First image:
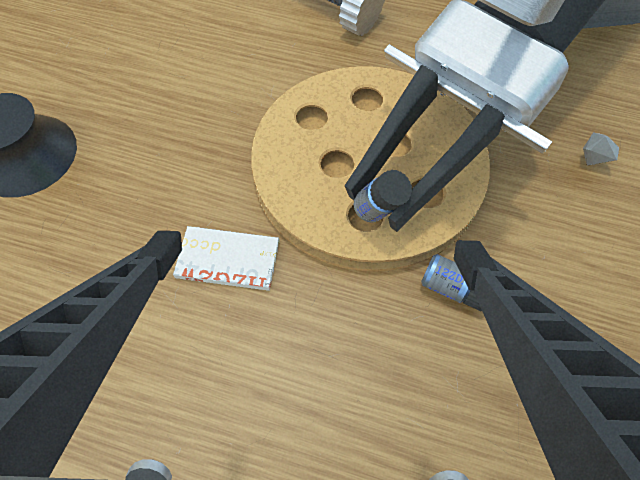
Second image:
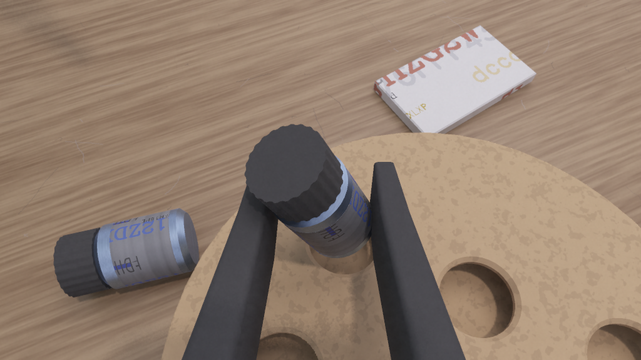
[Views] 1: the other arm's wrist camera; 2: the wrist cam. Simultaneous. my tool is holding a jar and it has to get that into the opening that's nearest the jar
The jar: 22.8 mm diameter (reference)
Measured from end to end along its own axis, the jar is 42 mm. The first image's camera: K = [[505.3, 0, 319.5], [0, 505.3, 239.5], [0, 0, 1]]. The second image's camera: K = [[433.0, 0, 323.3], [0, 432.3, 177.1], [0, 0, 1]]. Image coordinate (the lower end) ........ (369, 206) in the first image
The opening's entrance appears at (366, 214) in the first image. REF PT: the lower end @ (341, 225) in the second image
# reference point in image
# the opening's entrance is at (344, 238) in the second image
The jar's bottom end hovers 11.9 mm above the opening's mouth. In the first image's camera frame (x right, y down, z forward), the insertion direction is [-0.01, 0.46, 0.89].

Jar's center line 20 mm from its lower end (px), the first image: (380, 197)
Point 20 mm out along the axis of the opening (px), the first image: (368, 198)
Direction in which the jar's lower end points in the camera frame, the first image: [-0.27, 0.20, 0.94]
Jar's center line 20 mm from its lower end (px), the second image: (318, 199)
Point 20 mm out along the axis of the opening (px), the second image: (346, 215)
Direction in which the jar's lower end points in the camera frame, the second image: [0.37, 0.46, 0.81]
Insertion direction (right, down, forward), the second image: [0.00, 0.47, 0.88]
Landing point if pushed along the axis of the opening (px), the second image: (340, 238)
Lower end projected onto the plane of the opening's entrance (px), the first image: (367, 215)
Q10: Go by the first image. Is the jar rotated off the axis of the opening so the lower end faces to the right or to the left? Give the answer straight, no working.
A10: Left
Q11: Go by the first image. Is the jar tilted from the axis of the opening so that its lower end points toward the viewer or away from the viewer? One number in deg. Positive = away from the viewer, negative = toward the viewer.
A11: 12
